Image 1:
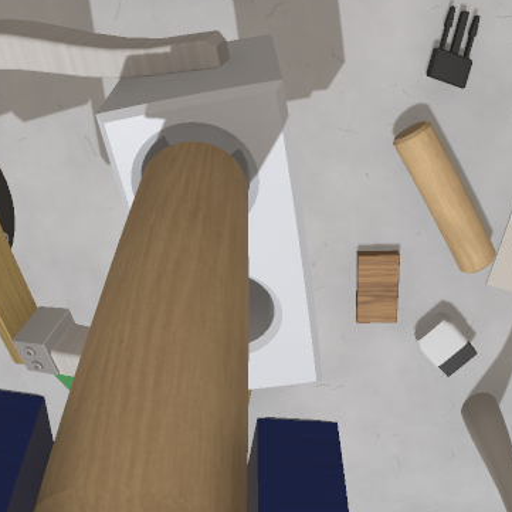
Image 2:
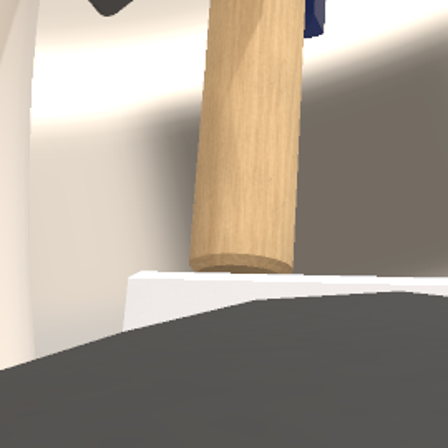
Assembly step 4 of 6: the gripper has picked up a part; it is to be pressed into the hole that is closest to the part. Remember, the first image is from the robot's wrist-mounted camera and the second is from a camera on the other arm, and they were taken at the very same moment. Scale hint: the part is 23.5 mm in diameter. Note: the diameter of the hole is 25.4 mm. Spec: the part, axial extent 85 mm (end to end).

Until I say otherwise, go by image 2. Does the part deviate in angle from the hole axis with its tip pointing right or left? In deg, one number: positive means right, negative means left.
0.0
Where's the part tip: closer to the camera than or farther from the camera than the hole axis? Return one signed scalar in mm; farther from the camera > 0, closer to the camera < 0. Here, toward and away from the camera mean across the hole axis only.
0.5
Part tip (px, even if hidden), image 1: (194, 187)
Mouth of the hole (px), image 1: (194, 182)
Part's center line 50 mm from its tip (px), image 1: (169, 340)
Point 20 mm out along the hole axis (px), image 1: (187, 227)
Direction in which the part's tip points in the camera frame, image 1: [0.05, -0.57, 0.82]
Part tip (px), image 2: (240, 276)
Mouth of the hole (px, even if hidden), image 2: (241, 292)
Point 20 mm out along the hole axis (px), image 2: (247, 207)
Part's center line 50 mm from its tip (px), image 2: (253, 75)
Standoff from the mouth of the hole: 3.7 mm
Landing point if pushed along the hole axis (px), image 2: (239, 292)
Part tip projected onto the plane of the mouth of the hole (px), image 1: (195, 179)
